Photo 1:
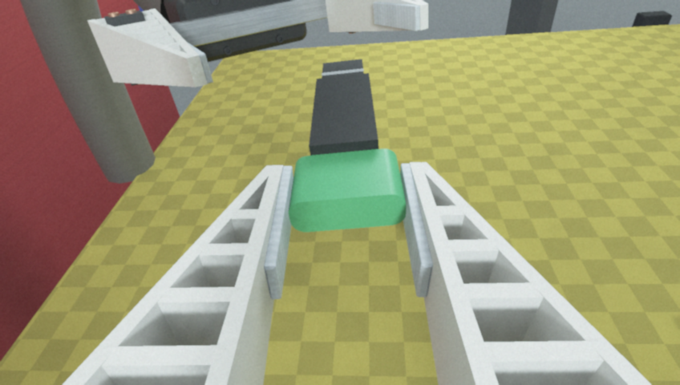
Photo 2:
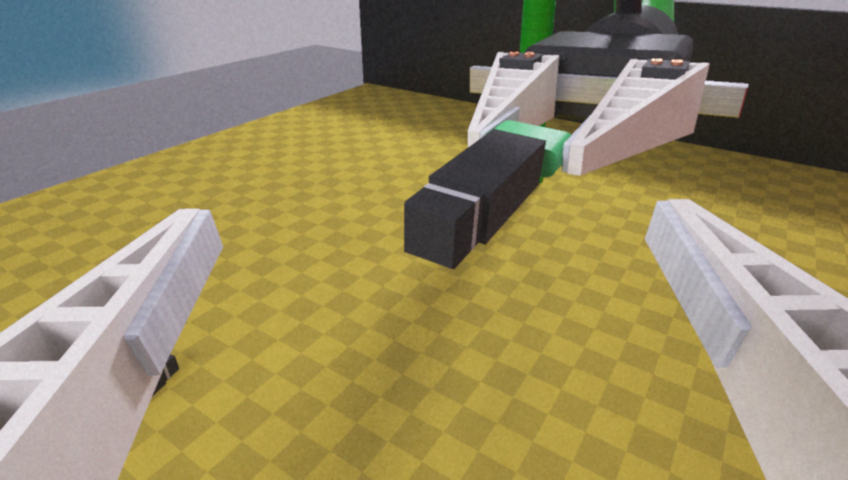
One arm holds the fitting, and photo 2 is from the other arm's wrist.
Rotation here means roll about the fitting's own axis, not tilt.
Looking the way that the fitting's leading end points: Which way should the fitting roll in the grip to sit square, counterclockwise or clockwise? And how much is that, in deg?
clockwise, 5°
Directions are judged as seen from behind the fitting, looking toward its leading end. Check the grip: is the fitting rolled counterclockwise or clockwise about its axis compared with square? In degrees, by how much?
counterclockwise, 5°
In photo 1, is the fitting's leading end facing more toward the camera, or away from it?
away
